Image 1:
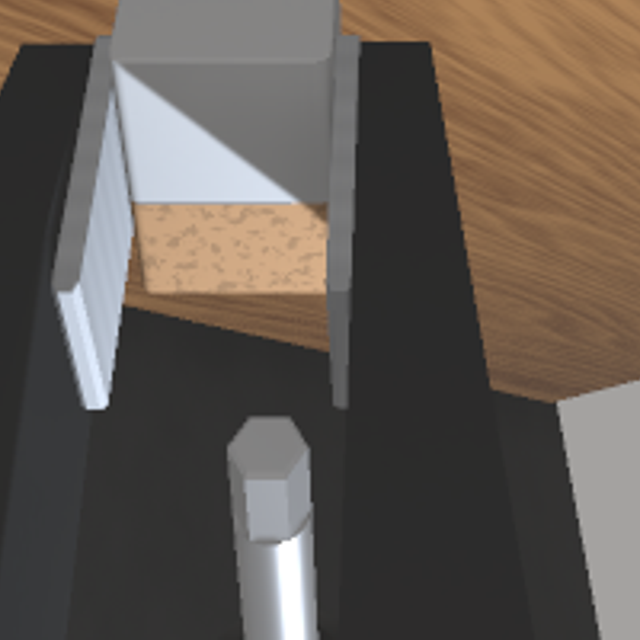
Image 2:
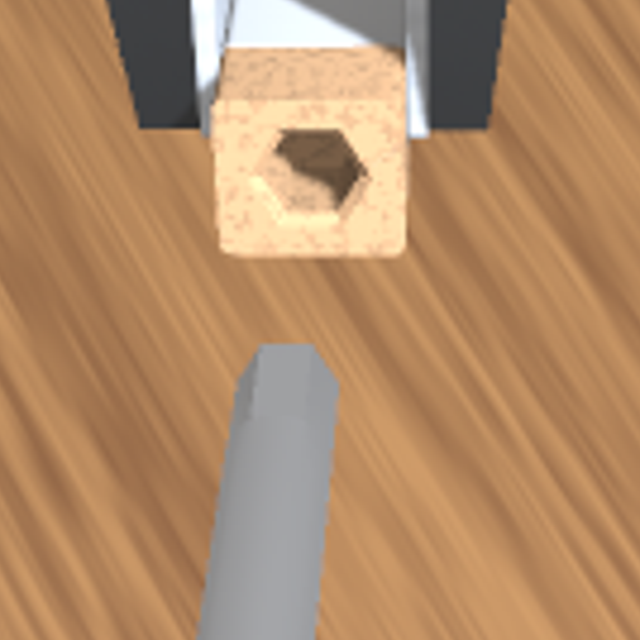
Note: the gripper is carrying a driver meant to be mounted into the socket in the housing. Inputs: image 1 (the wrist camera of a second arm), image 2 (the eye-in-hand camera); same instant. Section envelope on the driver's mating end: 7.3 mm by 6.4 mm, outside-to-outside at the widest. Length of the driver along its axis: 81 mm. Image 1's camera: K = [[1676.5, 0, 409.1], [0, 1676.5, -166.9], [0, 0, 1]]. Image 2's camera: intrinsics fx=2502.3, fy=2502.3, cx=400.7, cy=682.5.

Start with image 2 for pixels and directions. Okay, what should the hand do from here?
It's lined up and straight, so slide it straight in.
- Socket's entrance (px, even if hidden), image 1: [247, 221]
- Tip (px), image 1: [267, 444]
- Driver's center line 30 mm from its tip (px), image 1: [280, 624]
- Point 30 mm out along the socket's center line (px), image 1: [267, 448]
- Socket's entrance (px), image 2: [310, 179]
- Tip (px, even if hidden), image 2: [288, 379]
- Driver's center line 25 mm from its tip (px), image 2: [261, 593]
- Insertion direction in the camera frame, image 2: [0.02, -0.64, 0.77]
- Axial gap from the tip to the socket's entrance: 30 mm
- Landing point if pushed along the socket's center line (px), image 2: [309, 179]
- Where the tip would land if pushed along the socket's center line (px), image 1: [247, 221]
